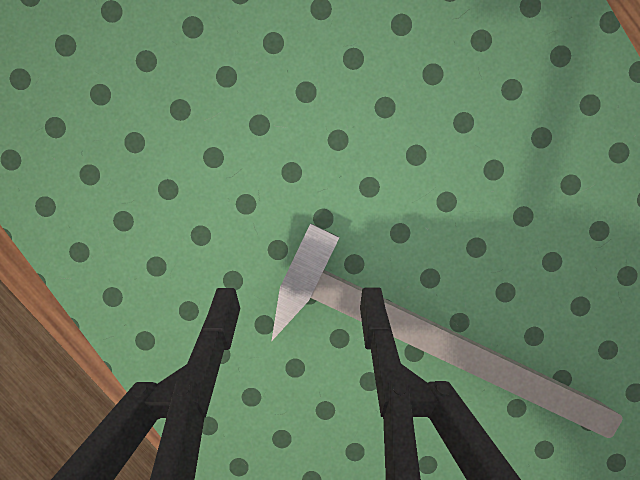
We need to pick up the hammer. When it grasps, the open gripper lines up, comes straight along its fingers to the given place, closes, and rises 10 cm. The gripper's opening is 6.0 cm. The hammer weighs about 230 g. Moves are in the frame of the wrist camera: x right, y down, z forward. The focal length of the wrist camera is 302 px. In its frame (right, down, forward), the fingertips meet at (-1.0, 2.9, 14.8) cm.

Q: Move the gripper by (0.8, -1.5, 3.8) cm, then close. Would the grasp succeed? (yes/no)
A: no

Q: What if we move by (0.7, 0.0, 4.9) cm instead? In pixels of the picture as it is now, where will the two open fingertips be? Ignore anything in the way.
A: (268, 284) and (361, 283)

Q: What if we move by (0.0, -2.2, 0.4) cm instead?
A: (240, 252) and (359, 252)

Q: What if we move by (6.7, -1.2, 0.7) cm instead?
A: (372, 272) and (488, 272)

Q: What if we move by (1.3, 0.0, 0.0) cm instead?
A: (264, 298) and (387, 298)
